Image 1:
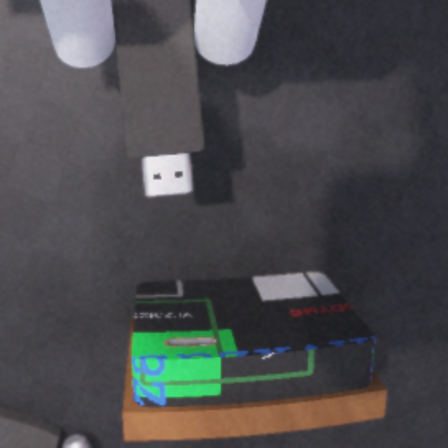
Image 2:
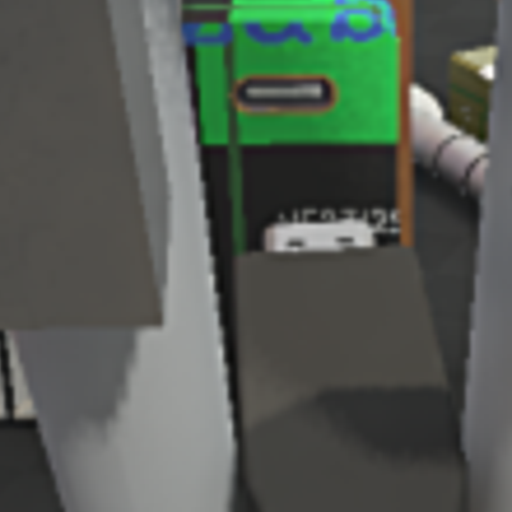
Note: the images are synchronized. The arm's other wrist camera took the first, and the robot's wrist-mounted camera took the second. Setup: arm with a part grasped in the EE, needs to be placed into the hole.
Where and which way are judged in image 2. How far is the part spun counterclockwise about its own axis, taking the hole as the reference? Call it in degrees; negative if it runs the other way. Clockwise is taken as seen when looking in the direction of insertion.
0
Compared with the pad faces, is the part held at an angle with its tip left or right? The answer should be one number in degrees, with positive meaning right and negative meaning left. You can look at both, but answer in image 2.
-4
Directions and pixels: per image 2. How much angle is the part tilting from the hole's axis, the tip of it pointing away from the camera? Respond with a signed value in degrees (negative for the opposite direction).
-4
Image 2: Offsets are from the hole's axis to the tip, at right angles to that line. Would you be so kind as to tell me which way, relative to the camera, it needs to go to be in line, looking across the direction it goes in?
Toward the camera
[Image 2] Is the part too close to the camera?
No.
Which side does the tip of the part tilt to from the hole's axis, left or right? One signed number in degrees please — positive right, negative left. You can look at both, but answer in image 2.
-4
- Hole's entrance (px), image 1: [190, 342]
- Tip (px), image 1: [169, 193]
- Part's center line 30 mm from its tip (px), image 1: [153, 20]
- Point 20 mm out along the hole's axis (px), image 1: [189, 237]
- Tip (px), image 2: [318, 236]
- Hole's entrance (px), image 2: [284, 94]
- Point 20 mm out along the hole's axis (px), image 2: [278, 178]
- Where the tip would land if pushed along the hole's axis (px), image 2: [319, 113]
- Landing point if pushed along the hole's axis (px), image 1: [172, 338]
